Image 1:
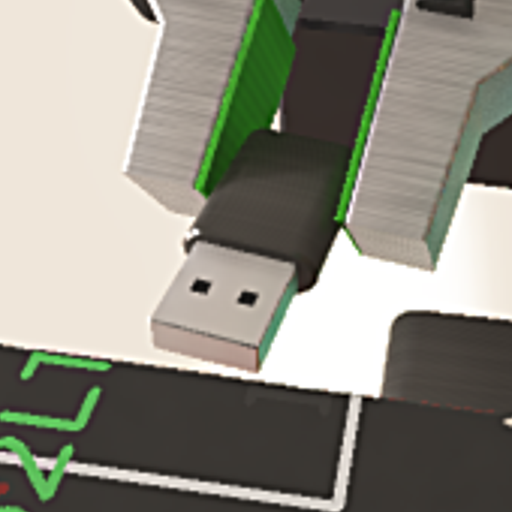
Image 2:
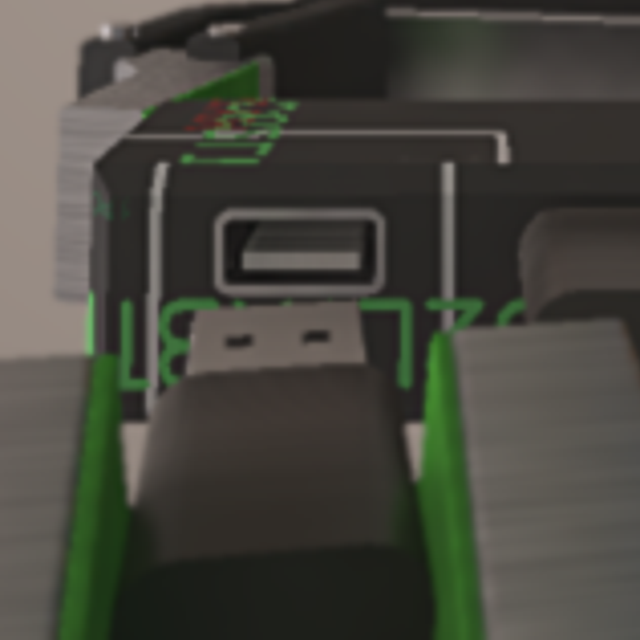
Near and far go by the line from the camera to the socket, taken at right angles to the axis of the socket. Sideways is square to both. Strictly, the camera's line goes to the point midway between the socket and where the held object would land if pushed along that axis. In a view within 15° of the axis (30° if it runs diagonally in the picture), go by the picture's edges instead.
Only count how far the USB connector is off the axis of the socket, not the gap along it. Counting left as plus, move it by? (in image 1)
-0.7 mm
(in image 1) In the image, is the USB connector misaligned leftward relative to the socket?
Yes
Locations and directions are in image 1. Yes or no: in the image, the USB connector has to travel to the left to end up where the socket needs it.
No
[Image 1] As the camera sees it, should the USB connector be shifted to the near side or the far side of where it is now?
the far side
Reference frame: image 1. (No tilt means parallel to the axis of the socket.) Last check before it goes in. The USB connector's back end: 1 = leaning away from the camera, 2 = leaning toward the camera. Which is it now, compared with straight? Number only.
2
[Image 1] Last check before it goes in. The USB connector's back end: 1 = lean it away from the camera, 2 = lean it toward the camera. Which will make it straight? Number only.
1
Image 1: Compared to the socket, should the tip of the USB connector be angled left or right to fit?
Right.
